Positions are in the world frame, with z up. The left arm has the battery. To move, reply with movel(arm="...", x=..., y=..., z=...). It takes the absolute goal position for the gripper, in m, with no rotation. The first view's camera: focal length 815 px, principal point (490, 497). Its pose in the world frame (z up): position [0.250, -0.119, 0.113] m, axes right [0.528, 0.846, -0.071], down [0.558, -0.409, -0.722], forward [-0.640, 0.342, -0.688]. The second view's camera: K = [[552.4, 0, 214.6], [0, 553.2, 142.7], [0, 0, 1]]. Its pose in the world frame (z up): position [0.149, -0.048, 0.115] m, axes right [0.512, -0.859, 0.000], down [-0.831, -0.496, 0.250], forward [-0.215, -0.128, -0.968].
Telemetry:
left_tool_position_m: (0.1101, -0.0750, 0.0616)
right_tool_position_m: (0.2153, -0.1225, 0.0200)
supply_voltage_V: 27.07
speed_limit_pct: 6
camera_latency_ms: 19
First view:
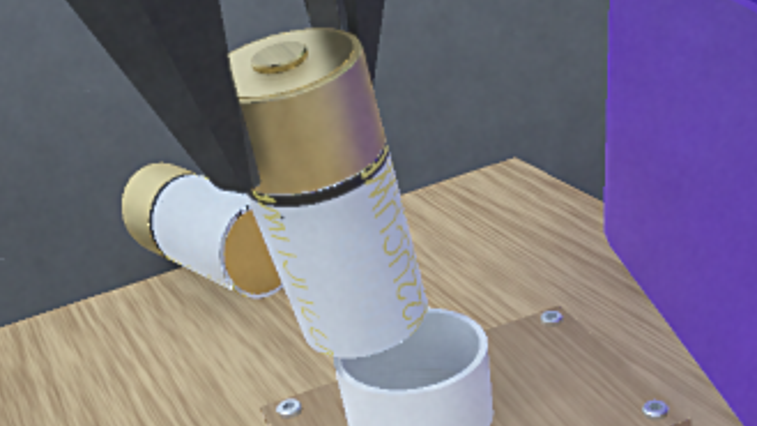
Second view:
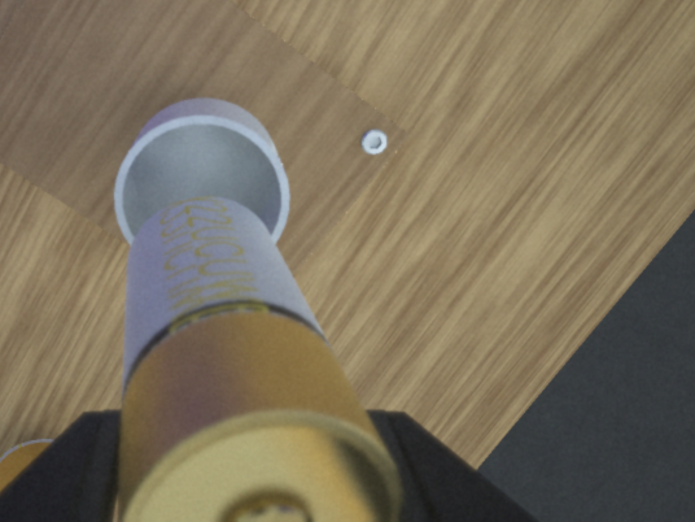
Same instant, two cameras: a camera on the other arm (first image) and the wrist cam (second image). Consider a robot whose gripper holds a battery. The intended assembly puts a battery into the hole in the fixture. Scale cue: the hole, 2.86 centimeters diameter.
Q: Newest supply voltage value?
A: 27.07 V
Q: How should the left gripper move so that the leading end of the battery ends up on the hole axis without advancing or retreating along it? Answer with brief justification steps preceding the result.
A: Now at (0.1101, -0.0750, 0.0616)
Move by (0.0084, 0.0051, 0.0000)
x: 0.1101 + 0.0084 = 0.1185
y: -0.0750 + 0.0051 = -0.0699
z: 0.0616 + 0.0000 = 0.0616
=> movel(arm="left", x=0.1185, y=-0.0699, z=0.0616)
